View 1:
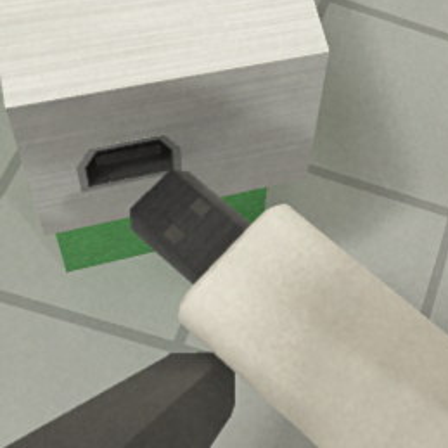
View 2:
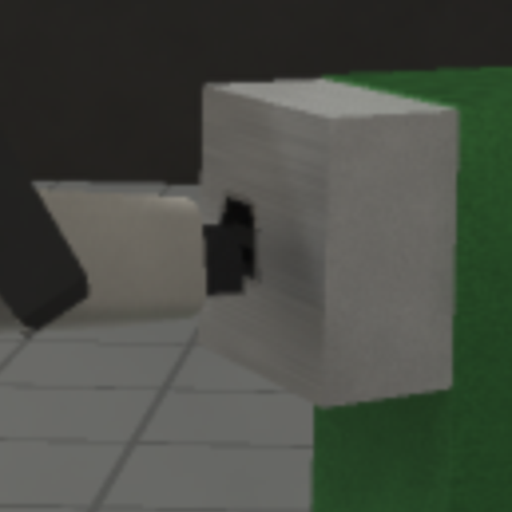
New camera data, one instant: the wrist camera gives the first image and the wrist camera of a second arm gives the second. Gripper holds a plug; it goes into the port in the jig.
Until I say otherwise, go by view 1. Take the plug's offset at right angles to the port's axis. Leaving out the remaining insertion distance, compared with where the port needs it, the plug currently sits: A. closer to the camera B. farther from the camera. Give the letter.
B
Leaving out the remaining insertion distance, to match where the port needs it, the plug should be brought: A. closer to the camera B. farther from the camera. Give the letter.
A
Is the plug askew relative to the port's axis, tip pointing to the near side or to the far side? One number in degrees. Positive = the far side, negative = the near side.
10
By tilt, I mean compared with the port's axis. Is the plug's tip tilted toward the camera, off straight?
No.
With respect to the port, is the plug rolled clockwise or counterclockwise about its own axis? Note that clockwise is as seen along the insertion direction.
counterclockwise
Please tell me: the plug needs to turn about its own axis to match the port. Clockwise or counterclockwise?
clockwise
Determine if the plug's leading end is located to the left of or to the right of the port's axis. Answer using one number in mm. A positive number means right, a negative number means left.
2.2
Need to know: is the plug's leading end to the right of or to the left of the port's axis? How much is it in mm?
2.2 mm right
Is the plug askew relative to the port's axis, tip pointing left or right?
left
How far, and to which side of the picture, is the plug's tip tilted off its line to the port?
30° to the left
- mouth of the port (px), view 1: [130, 161]
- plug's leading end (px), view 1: [160, 201]
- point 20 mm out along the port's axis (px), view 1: [166, 345]
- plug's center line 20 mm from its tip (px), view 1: [297, 318]
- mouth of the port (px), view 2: [238, 236]
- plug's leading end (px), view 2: [212, 263]
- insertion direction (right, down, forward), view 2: [0.83, 0.01, 0.56]
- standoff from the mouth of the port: 4.2 mm
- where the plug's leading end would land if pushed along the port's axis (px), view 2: [247, 259]
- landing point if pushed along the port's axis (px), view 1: [153, 165]
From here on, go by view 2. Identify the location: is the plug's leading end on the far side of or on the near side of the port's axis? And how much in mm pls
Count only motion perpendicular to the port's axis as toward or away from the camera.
1.7 mm to the near side
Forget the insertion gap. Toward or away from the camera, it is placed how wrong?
Too much toward the camera
